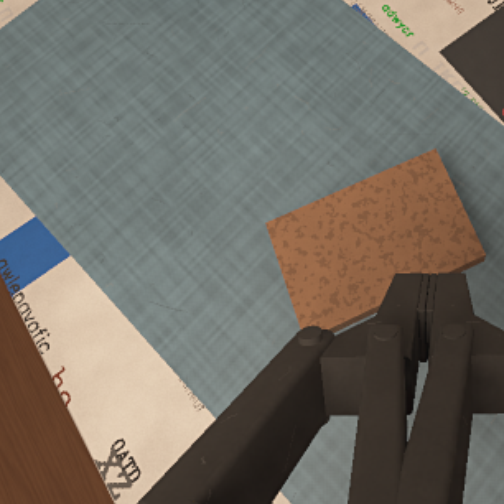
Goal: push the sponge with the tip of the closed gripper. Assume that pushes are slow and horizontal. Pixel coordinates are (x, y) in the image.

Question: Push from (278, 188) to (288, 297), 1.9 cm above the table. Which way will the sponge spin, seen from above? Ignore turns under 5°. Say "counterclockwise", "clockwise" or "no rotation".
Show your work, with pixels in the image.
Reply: In the image, it goes mostly down.
The center of mass is at (378, 242).
The push's line passes left of the center of mass.
Pushing down, left of the center of mass, turns it counterclockwise.
Answer: counterclockwise
